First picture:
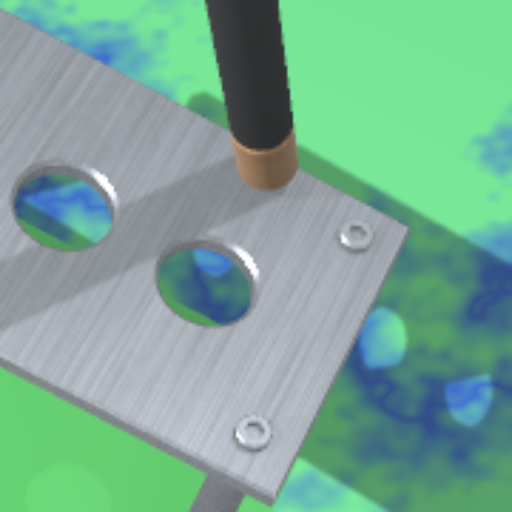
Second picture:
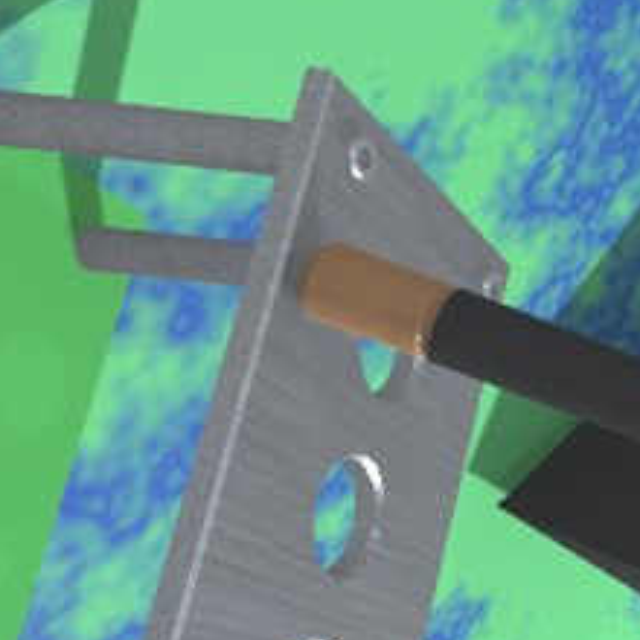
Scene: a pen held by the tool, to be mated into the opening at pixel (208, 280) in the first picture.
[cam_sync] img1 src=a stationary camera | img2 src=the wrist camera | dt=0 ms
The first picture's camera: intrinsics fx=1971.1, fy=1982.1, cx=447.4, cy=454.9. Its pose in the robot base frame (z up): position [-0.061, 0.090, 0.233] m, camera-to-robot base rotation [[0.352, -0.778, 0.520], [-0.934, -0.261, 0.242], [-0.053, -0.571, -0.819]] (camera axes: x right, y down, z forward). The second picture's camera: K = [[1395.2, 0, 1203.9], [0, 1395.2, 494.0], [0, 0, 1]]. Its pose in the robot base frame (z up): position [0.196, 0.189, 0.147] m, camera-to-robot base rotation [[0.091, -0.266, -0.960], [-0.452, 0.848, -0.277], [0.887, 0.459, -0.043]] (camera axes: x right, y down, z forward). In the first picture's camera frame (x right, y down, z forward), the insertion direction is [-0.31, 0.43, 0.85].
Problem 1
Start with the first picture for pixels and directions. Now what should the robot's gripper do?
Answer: Tilt the pen's back end 14 degrees right and 14 degrees away from the camera, pivoting on its leading end. Shift the pen 17 mm toward the camera. Then slide it straight in.
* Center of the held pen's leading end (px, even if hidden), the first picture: [268, 166]
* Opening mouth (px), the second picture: [394, 342]
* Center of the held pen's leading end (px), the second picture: [313, 274]
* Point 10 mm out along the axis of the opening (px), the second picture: [498, 352]
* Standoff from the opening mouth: 1 mm
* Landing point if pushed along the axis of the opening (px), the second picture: [301, 272]
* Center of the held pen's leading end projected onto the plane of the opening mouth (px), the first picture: [266, 170]

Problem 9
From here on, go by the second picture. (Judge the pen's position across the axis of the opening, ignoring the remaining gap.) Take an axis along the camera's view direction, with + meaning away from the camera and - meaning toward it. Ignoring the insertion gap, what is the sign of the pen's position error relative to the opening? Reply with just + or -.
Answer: -
